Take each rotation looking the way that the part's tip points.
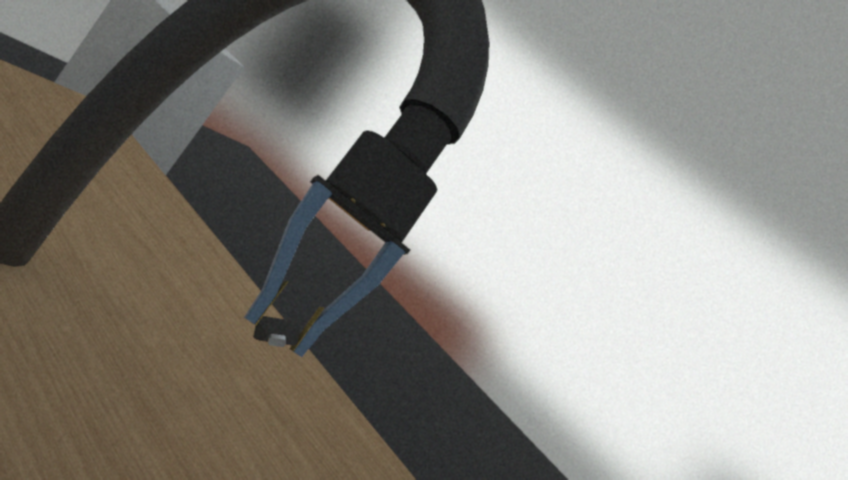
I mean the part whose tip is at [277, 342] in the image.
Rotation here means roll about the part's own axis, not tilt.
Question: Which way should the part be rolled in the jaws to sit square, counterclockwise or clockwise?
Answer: counterclockwise
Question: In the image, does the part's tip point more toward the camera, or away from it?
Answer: toward
